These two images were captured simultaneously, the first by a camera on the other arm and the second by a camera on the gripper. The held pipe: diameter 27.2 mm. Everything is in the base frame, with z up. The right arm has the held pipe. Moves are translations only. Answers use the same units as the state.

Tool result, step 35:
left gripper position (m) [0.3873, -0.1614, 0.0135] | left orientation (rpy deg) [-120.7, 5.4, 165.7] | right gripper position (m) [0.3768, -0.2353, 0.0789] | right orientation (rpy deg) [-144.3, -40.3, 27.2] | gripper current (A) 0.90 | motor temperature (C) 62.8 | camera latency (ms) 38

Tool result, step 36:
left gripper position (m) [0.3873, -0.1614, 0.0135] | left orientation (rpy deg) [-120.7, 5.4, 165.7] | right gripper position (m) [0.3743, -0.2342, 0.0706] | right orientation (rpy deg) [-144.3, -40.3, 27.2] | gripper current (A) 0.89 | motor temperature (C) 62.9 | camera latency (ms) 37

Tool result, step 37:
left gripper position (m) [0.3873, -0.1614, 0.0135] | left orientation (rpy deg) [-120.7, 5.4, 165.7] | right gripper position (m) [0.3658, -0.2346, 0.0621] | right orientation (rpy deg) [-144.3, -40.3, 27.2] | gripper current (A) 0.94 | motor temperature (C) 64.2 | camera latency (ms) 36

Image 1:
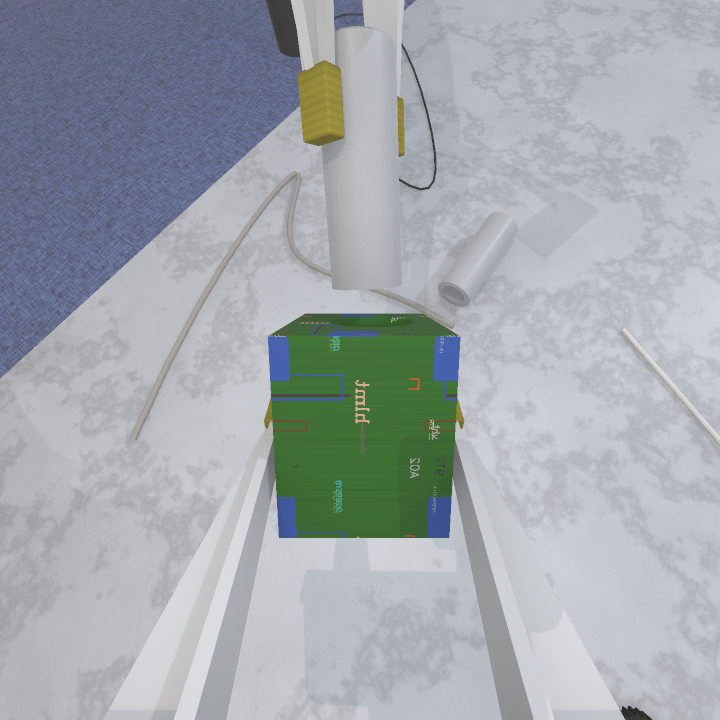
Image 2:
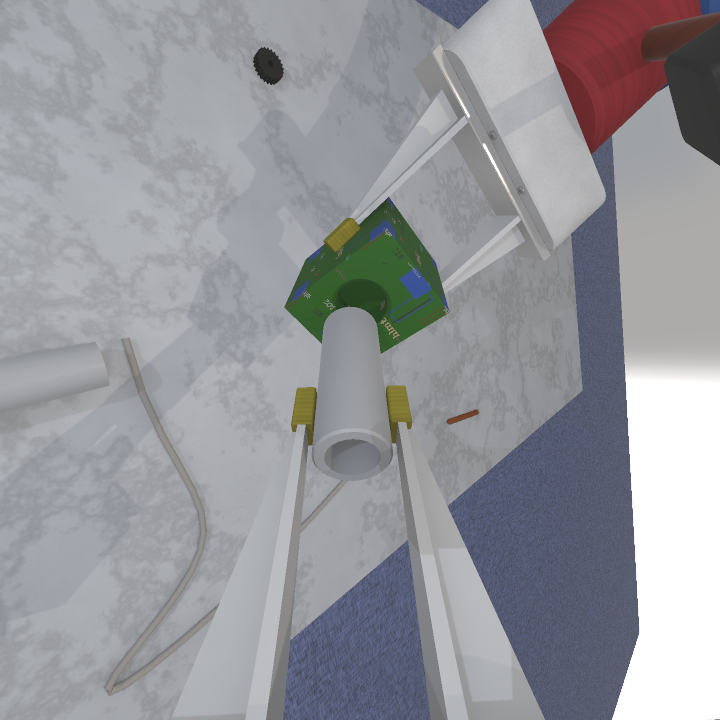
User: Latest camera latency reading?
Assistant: 36 ms
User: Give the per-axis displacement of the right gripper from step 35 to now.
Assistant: [-0.0110, 0.0007, -0.0168]
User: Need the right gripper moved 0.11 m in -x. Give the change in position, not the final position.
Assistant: [-0.1100, 0.0000, 0.0000]
